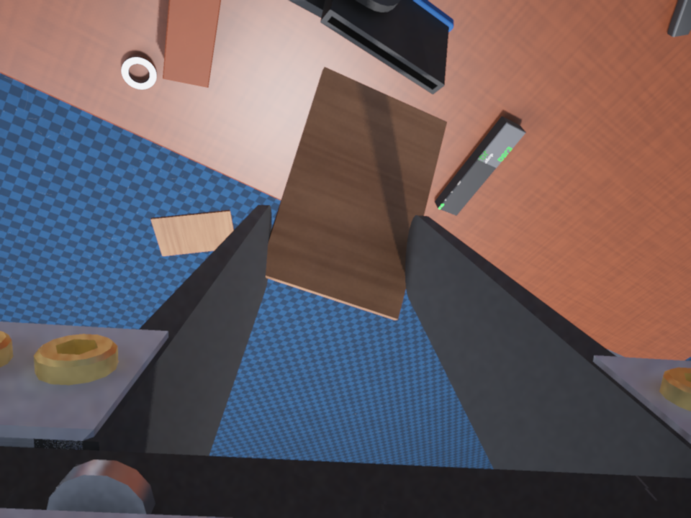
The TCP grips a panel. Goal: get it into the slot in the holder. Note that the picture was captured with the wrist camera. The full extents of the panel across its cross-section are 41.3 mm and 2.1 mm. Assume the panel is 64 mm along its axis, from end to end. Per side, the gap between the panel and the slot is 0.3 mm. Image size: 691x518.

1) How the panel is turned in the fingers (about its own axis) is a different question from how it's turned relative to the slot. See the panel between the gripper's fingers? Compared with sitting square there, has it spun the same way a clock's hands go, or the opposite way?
It has spun the same way as a clock's hands, by 15°.
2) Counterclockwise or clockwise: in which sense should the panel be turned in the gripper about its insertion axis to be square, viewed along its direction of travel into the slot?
Counterclockwise
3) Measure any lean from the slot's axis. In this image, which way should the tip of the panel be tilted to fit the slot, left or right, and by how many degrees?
Left, 7 degrees
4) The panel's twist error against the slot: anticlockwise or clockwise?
The twist error is anticlockwise.
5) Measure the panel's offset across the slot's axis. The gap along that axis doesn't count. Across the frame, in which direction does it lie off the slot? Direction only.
right
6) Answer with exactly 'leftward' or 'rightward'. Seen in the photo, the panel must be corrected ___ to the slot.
leftward
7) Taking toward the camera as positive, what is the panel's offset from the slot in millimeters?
-1.0 mm
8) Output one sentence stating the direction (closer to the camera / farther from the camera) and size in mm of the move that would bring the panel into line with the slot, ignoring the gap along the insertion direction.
Move it 1.0 mm closer to the camera.
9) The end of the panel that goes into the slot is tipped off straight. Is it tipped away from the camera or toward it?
toward
